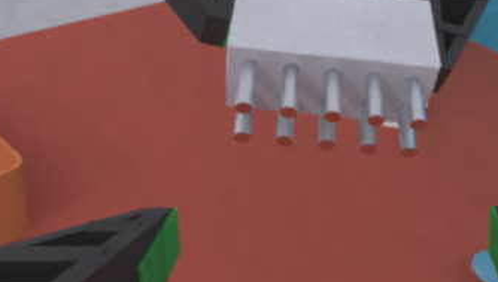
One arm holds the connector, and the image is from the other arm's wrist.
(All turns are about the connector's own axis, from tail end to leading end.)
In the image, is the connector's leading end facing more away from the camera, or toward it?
Toward
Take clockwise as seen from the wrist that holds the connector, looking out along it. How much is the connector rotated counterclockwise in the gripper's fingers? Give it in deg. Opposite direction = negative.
-12
